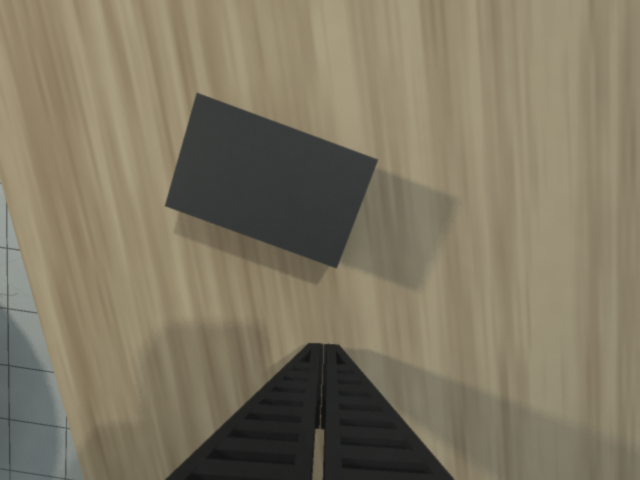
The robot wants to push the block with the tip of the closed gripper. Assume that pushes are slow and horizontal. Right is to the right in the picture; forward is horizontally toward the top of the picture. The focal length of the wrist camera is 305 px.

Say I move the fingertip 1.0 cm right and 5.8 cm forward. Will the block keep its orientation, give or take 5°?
No
